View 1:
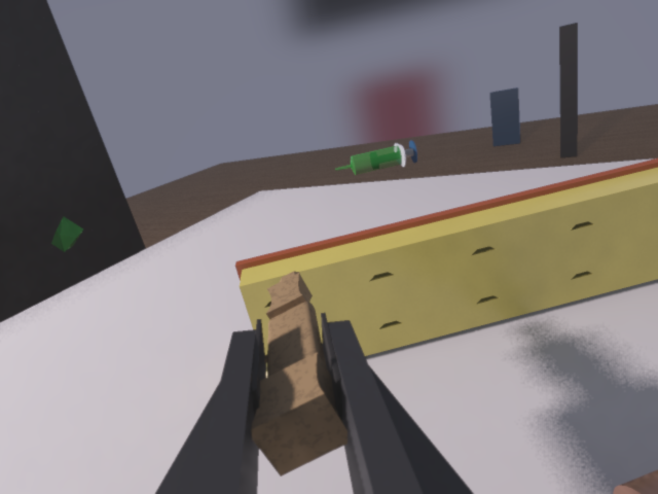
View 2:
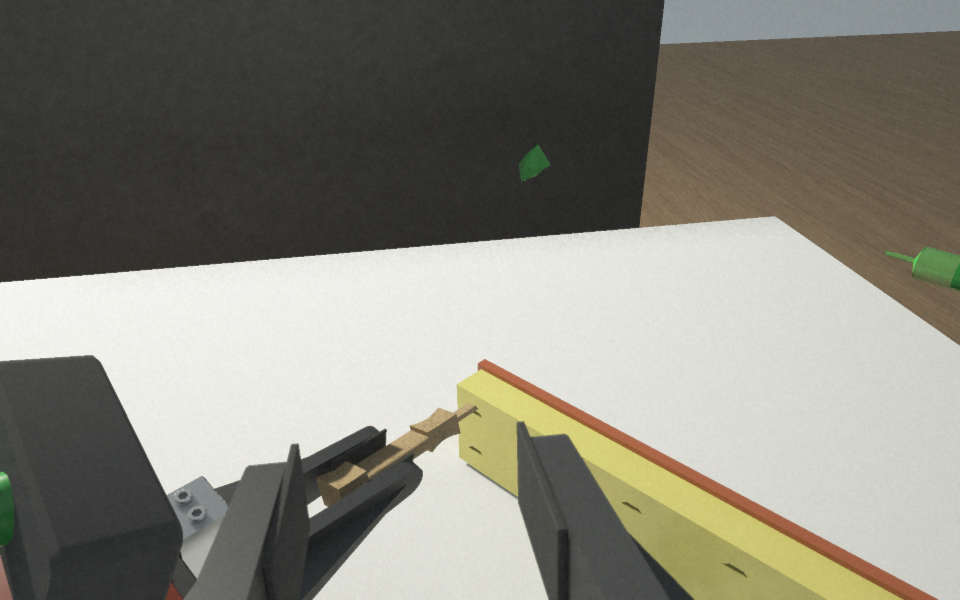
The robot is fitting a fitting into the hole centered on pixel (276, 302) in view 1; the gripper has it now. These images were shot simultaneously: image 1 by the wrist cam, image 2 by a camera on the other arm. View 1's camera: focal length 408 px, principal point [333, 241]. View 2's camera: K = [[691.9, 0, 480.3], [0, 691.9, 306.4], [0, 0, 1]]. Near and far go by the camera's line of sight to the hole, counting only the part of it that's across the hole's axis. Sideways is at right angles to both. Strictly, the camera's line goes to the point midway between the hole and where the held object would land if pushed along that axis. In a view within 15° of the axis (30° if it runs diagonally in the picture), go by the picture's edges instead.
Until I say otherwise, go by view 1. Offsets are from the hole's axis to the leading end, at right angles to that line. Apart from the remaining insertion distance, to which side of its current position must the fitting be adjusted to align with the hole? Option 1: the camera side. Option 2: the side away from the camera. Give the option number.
2
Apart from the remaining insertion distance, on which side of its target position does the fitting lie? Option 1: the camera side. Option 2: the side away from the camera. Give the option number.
1
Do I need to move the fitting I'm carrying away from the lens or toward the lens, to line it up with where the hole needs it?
I need to move it away from the lens.
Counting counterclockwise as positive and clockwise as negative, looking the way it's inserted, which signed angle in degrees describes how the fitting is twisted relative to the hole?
14°
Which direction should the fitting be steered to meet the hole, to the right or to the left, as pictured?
It should be steered to the left.
